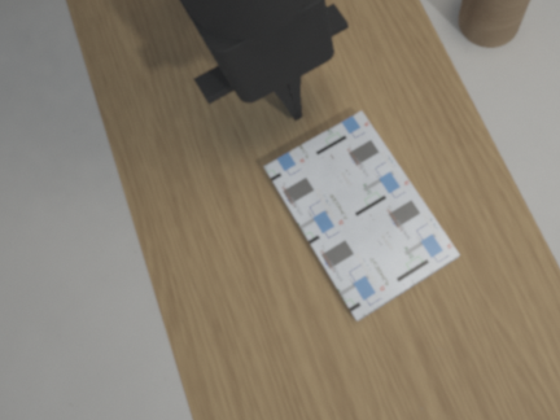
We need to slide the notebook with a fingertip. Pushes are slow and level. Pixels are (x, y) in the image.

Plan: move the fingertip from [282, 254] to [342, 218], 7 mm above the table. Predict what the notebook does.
It slides along with almost no turn.
